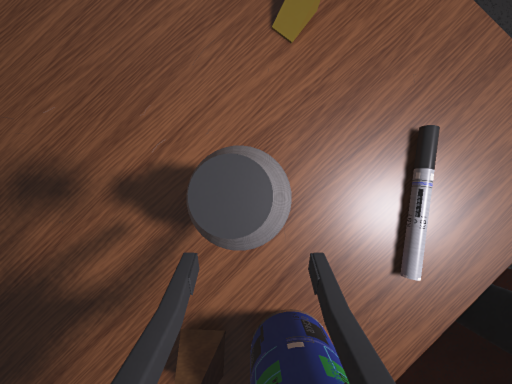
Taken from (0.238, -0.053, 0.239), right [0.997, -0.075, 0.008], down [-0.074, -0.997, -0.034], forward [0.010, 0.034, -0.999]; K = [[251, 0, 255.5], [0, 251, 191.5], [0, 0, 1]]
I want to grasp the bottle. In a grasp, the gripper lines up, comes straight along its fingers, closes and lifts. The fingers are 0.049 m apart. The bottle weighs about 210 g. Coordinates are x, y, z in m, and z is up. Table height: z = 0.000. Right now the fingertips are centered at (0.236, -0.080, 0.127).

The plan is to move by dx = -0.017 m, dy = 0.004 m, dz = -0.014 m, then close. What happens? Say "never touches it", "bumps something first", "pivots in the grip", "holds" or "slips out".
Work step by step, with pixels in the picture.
Open fingertips: (170, 249) and (268, 249)
Their height above the table: 0.113 m
Way in: clear.
The fingers overlap it by 0.002 m from their tips.
They meet a corner or a slope.
That's too steep for friction to hold.
Answer: slips out
